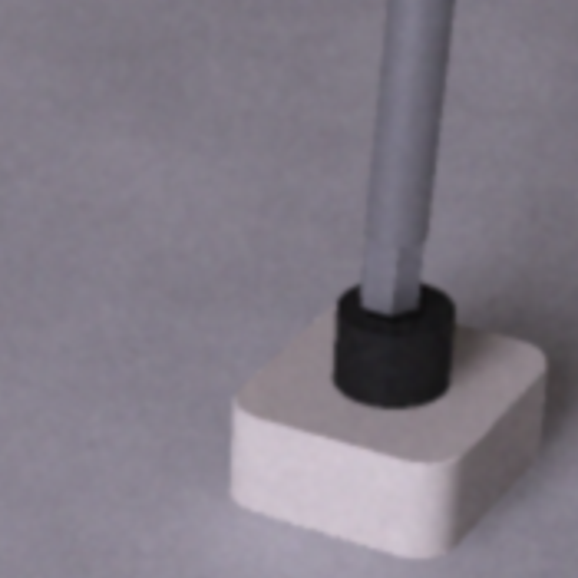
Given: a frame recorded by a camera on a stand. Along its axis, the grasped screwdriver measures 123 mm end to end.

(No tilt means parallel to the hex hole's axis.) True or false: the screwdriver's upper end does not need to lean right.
true

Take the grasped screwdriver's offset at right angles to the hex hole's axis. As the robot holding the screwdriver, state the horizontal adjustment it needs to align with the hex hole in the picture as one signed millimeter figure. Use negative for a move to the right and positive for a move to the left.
-1.1 mm

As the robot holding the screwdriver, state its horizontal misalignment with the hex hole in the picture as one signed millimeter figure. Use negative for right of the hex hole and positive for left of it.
+1.1 mm
